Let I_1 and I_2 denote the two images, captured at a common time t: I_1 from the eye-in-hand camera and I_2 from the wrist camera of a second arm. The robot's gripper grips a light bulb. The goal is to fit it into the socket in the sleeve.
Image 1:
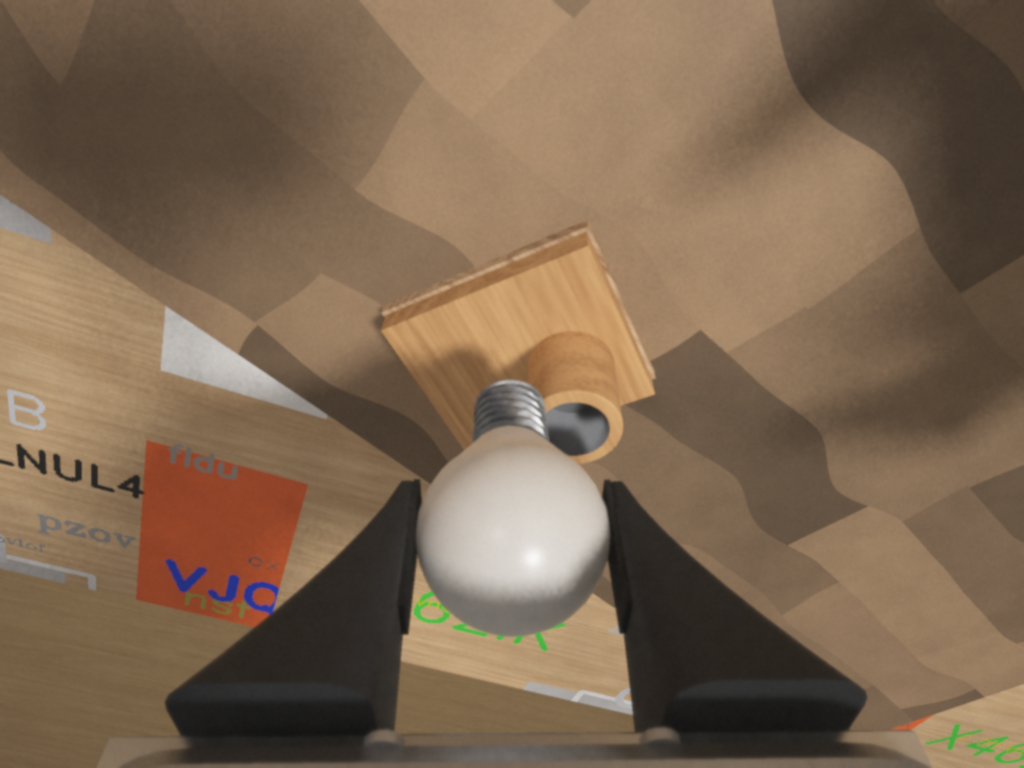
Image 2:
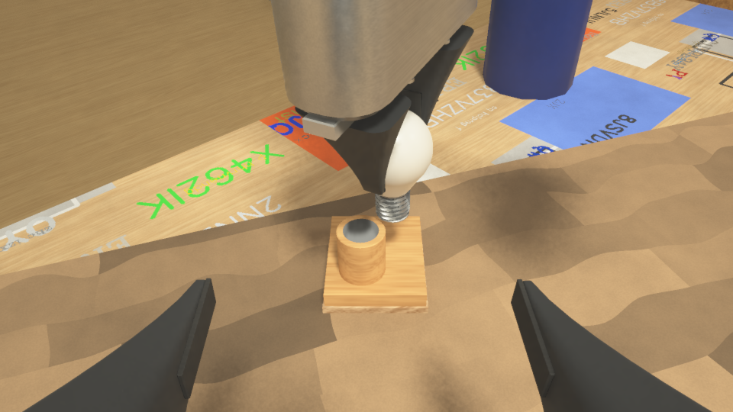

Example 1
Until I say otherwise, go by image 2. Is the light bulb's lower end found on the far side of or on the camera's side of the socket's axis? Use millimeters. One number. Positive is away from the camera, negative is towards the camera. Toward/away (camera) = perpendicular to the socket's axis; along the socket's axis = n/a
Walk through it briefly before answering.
Image 2: leading end at (392, 212), socket at (360, 230)
Image 1: leading end at (509, 405), socket at (574, 429)
Let g be the gap along the axis, d the offset away from image 2's camera, and s the offset to the right in image 2
s ≈ 15.7 mm
In image 2 it looks 8.4 mm out along the axis: 0.75 g + 0.66 d - 0.03 s = 8.4
In image 1 it looks -14.7 mm across the axis (right is positive): -0.93 d - 0.36 s = -14.7
Solving: g = 3.3 mm, d = 9.7 mm
Final answer: 9.7

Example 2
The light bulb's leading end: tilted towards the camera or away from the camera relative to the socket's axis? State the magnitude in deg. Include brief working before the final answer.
If it were straight, the light bulb would be seen about 50° from end-on
It's seen about 47° from end-on
Its back end leans 50 - 47 = 3° towards the camera, so its leading end points away from the camera
Final answer: 3° away
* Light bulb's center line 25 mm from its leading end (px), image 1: (511, 483)
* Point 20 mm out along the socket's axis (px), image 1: (577, 489)
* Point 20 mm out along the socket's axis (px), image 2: (359, 197)
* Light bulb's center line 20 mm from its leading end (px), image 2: (392, 180)
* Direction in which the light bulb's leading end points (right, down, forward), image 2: [0.04, 0.74, 0.67]
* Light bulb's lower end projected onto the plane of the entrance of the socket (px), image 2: (392, 217)
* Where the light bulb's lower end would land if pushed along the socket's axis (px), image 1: (510, 397)
